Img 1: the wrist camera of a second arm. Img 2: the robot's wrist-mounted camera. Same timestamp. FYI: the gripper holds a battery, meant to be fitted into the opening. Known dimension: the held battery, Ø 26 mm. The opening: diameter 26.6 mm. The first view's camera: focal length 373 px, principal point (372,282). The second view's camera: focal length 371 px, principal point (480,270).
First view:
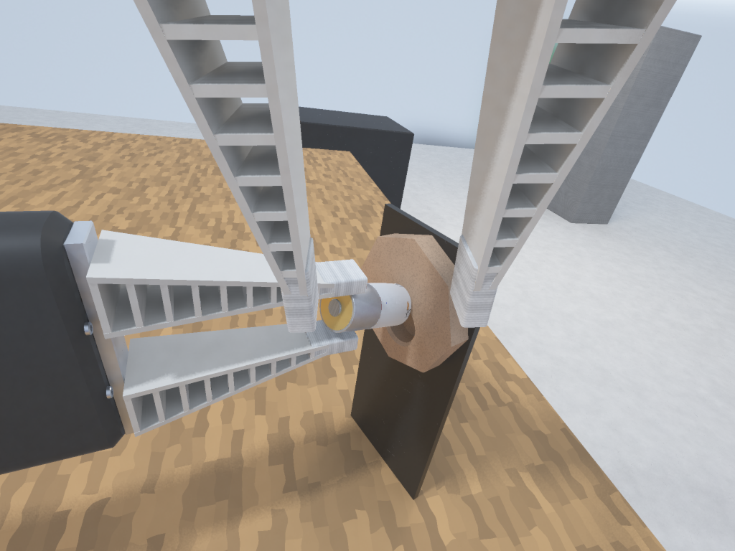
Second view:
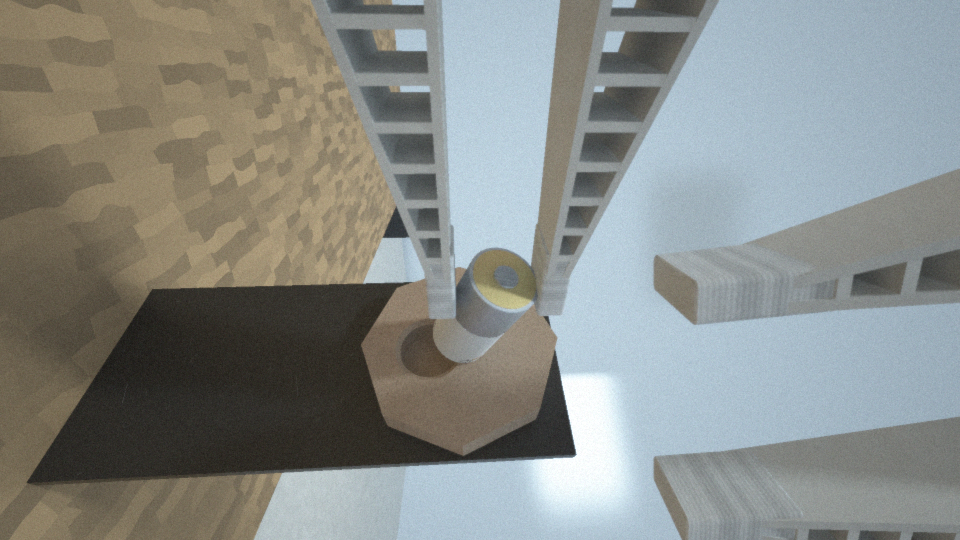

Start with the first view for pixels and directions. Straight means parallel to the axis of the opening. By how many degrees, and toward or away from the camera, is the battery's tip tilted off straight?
18 degrees, away from the camera.
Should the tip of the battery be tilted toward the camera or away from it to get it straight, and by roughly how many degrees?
Toward the camera, 18°
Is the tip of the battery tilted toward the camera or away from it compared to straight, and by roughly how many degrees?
Away from the camera, 18°
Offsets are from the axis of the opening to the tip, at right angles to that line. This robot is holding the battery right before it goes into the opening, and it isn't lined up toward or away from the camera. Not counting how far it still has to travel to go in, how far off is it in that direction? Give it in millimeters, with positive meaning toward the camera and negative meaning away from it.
+7.8 mm
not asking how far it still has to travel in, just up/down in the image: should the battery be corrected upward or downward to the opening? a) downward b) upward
a
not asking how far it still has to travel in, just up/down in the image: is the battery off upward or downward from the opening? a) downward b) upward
b
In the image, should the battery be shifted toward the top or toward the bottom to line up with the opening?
Toward the bottom
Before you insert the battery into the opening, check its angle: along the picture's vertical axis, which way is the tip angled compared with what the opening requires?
Down
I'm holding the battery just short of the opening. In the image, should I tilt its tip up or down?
Up
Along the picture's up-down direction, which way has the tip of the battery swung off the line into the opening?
Downward
